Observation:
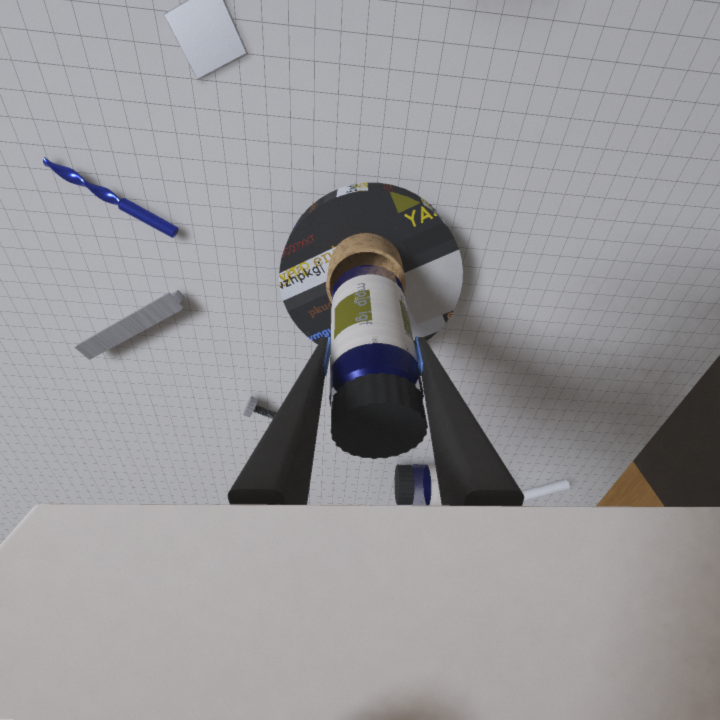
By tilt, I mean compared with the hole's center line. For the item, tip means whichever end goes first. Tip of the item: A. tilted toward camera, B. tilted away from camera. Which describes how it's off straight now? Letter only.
A
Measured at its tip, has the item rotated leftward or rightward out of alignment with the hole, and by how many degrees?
Leftward, 2°
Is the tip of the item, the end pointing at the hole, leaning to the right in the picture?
No
